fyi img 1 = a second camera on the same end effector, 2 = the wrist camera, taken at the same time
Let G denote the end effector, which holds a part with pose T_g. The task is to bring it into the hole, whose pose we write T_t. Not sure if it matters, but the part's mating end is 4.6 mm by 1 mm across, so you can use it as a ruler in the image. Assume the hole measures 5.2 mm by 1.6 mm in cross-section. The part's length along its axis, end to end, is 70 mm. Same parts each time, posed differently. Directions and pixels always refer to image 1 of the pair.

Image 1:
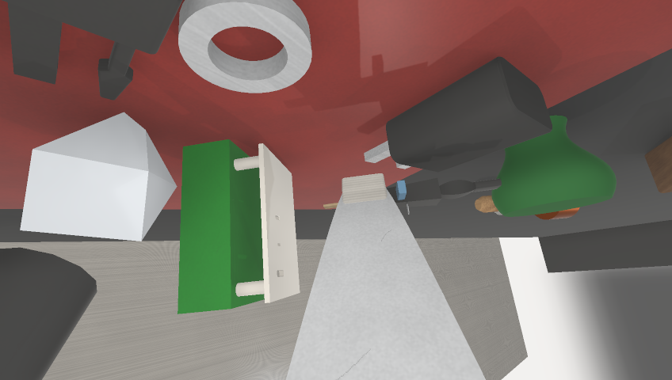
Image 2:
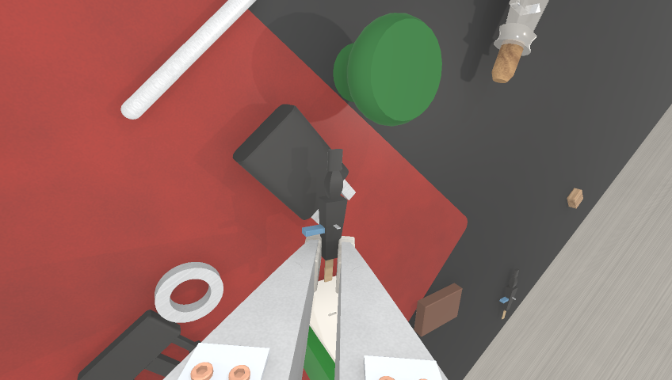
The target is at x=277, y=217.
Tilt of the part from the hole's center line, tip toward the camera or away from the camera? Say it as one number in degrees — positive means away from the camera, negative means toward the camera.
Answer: 0
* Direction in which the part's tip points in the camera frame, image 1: [-0.98, 0.14, 0.11]

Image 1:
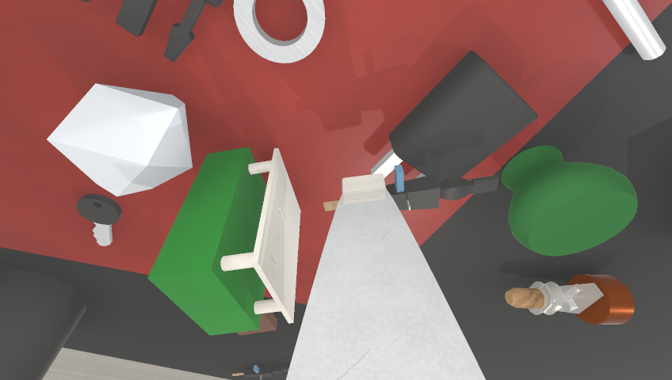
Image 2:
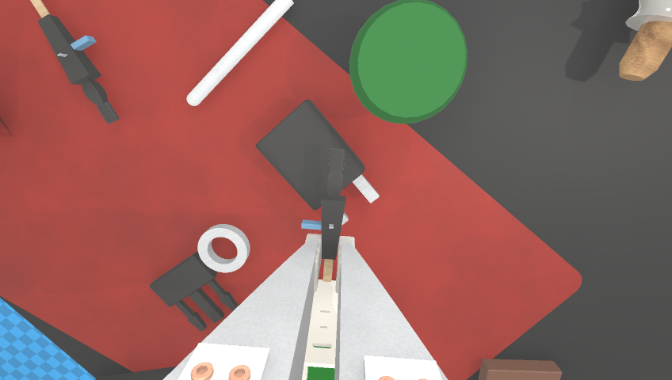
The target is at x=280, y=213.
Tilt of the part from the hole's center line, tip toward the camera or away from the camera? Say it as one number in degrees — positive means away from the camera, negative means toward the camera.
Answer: 0
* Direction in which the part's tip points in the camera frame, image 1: [-0.99, 0.14, 0.07]

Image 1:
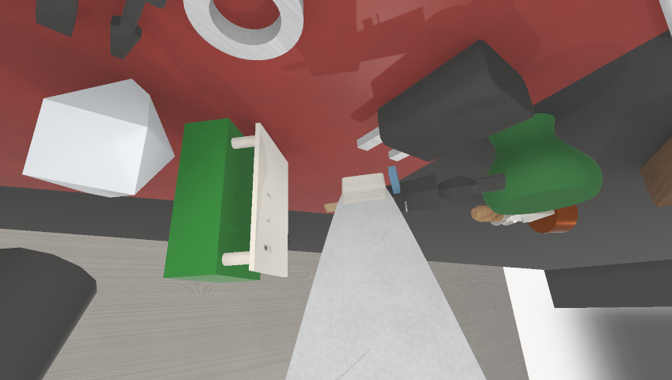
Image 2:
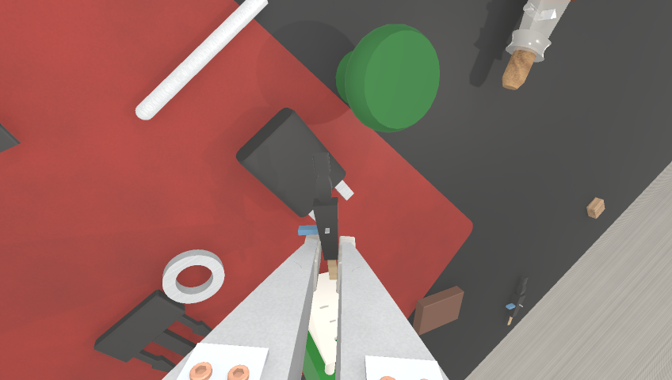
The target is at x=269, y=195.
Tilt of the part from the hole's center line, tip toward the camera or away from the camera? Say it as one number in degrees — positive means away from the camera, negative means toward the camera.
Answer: +9
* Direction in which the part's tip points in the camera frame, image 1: [-0.95, 0.16, 0.27]
